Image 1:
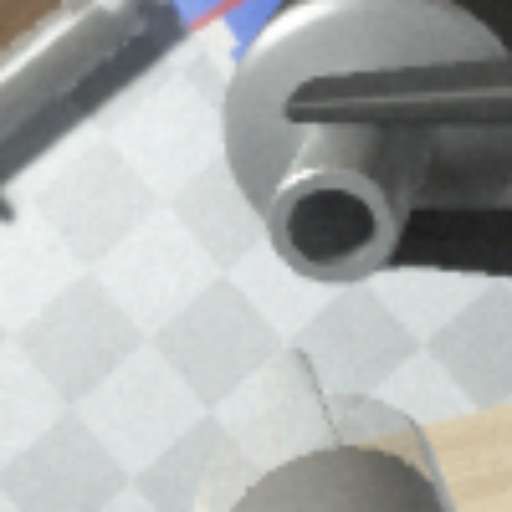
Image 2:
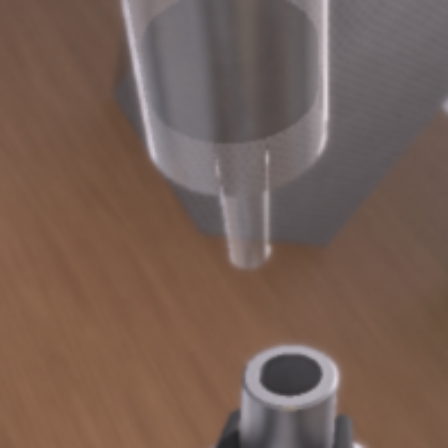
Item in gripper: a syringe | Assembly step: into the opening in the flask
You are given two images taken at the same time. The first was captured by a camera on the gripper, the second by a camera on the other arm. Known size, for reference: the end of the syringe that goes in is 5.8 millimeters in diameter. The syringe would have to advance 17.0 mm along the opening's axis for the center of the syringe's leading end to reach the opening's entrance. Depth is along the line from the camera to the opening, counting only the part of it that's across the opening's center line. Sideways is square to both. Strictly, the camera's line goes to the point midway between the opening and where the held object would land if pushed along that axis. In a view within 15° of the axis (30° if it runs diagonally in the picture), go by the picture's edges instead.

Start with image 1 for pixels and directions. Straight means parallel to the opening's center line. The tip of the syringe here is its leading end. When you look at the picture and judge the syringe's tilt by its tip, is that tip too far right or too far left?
The tip is too far left.
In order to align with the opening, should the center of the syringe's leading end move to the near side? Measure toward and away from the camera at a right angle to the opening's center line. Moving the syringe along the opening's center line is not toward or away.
yes
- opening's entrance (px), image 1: (332, 228)
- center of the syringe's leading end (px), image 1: (284, 370)
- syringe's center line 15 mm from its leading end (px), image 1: (308, 457)
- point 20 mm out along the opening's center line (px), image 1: (284, 326)
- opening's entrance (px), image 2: (290, 374)
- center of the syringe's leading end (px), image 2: (249, 254)
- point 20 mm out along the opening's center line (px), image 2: (297, 242)
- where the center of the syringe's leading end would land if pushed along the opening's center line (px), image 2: (246, 365)
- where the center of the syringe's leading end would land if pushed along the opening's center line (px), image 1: (324, 284)
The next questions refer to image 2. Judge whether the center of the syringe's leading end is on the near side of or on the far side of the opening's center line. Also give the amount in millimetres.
1.9 mm to the far side
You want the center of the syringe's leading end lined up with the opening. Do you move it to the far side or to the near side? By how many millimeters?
1.9 mm to the near side
